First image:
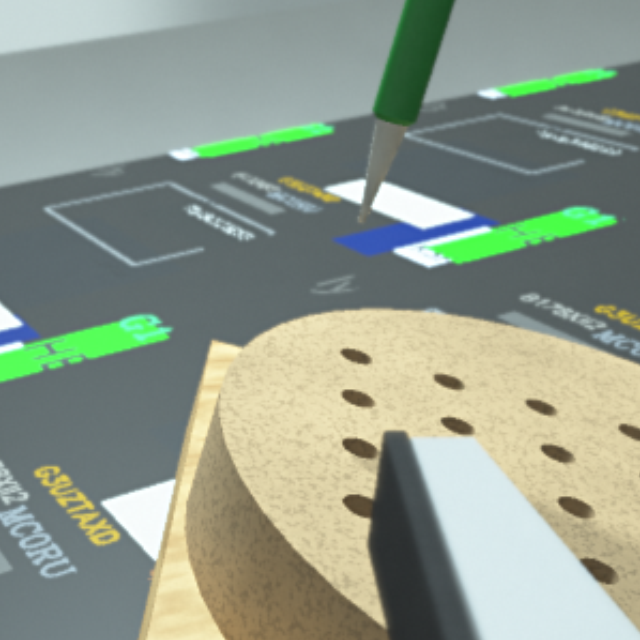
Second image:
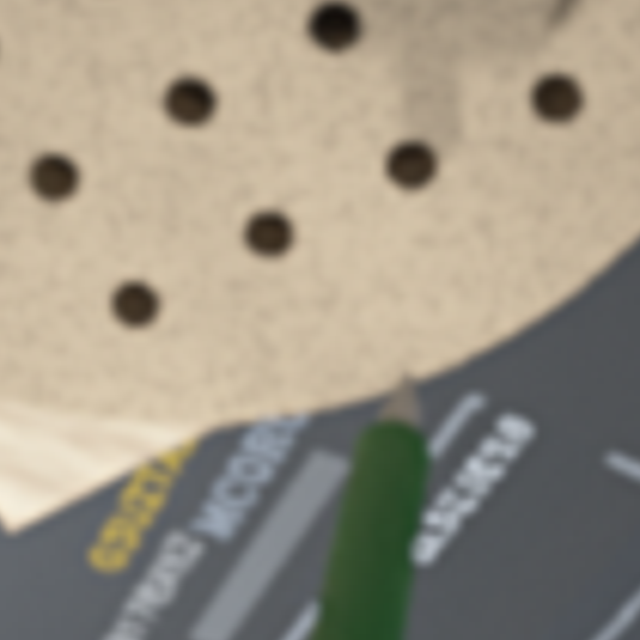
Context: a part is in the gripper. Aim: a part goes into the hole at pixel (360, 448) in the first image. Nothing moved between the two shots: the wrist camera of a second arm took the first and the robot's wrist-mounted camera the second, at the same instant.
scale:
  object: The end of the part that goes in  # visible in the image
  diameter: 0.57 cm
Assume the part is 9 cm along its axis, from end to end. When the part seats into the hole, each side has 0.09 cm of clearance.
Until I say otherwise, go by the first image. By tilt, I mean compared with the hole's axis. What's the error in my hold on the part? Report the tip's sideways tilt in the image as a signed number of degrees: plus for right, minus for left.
2°
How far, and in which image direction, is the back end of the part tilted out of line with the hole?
2° to the left
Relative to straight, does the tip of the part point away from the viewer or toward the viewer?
toward
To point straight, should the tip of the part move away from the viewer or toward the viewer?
away
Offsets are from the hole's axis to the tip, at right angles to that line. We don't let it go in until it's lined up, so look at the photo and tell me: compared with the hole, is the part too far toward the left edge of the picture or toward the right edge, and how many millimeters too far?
Toward the left edge, 14.2 mm
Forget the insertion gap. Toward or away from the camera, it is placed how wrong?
Too far away from the camera
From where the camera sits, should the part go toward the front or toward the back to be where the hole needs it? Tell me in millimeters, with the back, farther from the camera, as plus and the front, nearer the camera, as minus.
-6.0 mm
